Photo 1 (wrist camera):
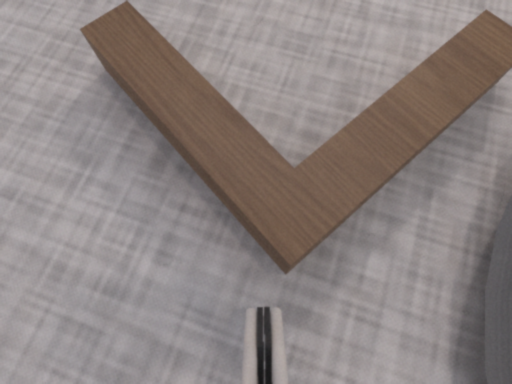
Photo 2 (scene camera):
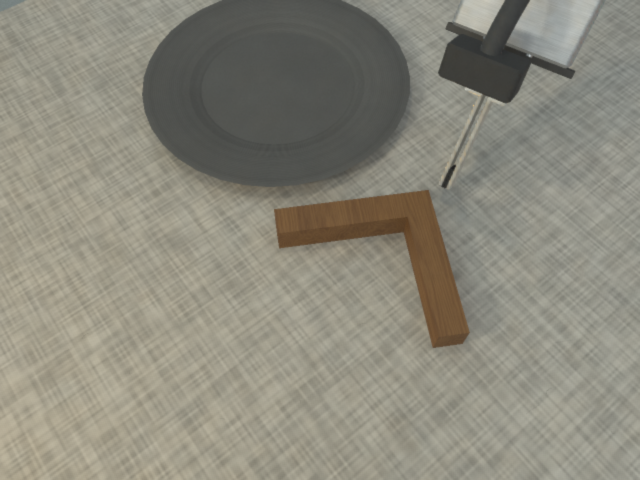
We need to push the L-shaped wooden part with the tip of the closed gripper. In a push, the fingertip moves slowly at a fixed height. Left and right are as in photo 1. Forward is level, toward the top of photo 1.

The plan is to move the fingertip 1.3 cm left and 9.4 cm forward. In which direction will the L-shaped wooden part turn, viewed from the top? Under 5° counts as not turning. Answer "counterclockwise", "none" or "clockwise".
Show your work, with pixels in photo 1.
The push goes from (263, 330) to (231, 85).
In photo 1, it goes mostly up.
The center of mass is at (296, 125).
The push's line passes left of the center of mass.
Pushing up, left of the center of mass, turns it clockwise.
Answer: clockwise

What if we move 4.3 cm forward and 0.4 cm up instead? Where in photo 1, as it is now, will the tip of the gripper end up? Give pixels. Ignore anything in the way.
(261, 197)

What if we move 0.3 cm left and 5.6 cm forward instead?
(255, 169)
